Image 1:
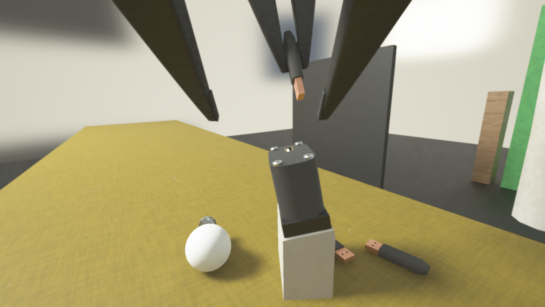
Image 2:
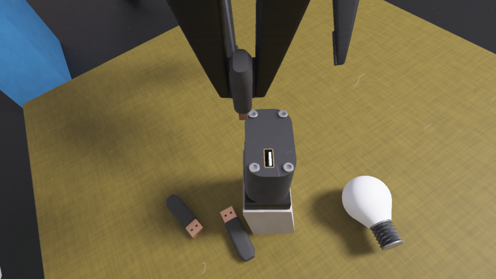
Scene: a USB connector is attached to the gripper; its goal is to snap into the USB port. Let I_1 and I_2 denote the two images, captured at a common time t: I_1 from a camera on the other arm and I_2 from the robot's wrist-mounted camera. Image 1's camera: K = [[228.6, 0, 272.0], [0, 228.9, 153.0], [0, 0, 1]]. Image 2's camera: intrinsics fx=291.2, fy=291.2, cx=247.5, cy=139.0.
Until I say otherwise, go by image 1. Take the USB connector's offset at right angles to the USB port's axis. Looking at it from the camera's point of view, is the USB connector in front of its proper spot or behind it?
front
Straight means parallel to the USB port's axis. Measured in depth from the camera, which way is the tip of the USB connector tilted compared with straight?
Toward the camera
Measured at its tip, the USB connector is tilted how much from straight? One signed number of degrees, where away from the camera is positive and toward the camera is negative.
-21°
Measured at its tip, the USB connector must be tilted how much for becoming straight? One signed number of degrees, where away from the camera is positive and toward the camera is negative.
+21°
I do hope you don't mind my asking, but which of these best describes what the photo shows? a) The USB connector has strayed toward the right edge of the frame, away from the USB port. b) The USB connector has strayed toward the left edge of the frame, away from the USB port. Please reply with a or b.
a
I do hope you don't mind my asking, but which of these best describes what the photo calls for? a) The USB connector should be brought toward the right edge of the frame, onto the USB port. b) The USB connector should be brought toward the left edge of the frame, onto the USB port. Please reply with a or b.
b
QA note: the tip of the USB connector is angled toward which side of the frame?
Right
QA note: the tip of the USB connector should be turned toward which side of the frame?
Left
